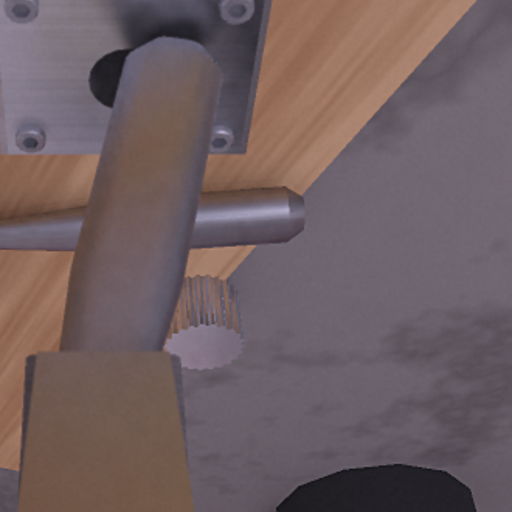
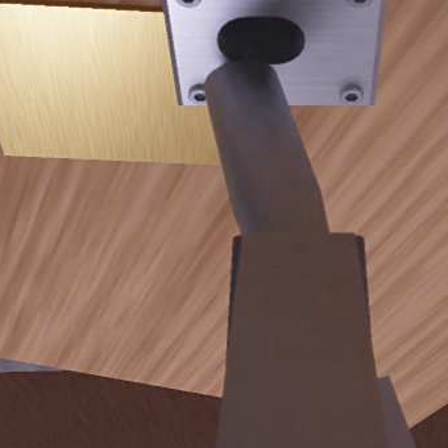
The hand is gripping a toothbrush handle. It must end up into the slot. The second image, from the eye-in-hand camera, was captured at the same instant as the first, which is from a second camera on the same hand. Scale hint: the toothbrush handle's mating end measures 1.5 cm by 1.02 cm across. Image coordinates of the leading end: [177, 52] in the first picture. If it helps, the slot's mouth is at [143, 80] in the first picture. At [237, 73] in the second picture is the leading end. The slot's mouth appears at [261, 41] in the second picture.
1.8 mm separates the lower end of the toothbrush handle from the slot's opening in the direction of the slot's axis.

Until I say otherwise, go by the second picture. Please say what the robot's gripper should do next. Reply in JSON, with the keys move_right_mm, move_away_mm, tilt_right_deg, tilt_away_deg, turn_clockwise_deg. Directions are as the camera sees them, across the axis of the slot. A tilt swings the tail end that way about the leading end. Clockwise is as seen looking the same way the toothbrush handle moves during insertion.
{"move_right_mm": 4.3, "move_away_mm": -7.4, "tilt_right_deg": -12, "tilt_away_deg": 12, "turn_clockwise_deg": 0}
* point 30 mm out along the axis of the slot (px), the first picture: [151, 220]
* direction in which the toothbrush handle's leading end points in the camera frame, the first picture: [0.22, -0.85, 0.48]
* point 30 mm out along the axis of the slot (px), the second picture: [256, 159]
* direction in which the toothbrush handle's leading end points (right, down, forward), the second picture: [-0.22, -0.61, 0.76]
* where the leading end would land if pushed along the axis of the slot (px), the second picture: [238, 67]
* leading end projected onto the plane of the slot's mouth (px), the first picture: [177, 44]
